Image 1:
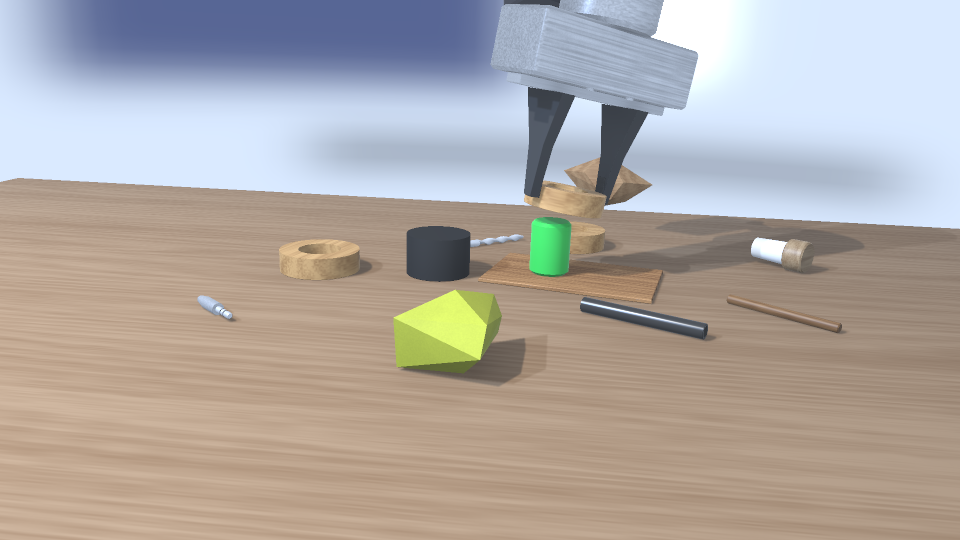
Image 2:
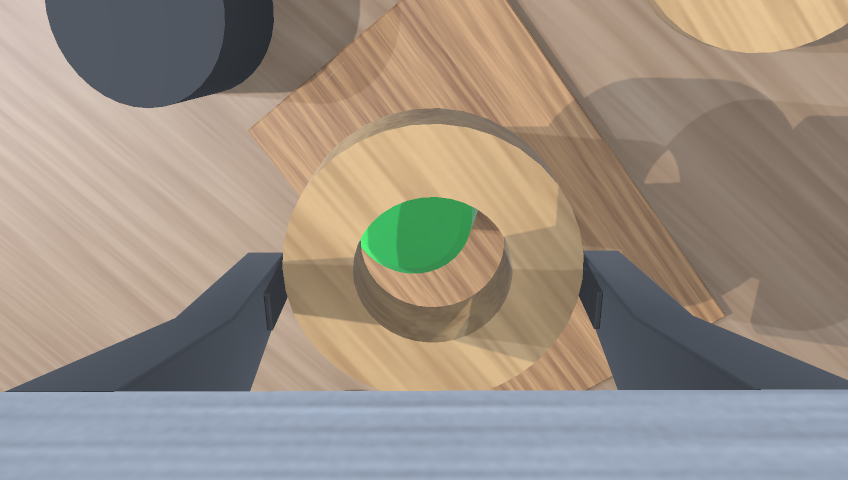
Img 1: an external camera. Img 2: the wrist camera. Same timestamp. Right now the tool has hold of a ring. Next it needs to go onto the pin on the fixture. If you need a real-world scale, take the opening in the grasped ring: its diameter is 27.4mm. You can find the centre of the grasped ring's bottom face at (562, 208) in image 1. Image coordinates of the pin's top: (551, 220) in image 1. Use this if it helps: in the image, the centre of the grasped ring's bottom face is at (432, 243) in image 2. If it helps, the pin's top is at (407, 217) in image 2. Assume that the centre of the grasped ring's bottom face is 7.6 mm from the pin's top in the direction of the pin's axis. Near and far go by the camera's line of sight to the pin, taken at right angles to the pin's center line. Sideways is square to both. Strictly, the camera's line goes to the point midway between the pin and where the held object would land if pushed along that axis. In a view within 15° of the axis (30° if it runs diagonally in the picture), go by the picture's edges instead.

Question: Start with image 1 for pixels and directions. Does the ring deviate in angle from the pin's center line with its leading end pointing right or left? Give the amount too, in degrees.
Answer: left, 8.9°

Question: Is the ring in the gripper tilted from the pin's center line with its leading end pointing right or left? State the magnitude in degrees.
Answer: left, 8.9°

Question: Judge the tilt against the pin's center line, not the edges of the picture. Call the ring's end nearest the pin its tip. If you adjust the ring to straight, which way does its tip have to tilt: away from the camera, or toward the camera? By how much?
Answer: Away from the camera, 4.3 degrees

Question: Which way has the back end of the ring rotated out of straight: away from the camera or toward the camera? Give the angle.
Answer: Away from the camera, 4.3°

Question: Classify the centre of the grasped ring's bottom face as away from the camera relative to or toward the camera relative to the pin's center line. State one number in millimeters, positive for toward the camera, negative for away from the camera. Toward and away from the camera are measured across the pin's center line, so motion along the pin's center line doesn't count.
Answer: -2.3

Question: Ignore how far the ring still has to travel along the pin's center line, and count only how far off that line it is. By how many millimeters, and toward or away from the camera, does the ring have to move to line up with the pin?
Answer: 2.3 mm toward the camera.

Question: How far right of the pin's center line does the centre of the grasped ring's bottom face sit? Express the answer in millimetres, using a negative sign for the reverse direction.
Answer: 6.4

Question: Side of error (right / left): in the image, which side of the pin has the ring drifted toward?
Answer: Right
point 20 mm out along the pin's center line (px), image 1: (553, 190)
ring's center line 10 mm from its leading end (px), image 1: (565, 193)
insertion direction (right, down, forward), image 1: [-0.03, 0.96, 0.27]
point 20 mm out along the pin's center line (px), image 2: (384, 251)
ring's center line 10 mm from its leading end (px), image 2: (432, 264)
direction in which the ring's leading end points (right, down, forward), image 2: [0.01, -0.37, 0.93]
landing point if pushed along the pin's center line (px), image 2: (438, 230)
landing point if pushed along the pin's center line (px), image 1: (561, 220)
